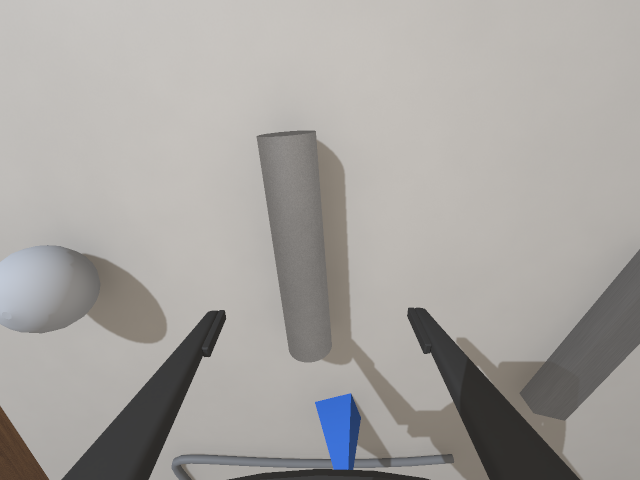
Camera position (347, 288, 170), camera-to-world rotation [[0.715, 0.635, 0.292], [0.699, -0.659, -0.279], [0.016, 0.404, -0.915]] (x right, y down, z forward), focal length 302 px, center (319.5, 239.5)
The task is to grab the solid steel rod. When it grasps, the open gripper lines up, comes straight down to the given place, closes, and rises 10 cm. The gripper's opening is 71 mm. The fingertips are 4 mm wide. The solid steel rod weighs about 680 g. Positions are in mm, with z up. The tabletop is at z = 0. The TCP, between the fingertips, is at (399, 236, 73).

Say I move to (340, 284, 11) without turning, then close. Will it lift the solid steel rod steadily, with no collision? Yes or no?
No
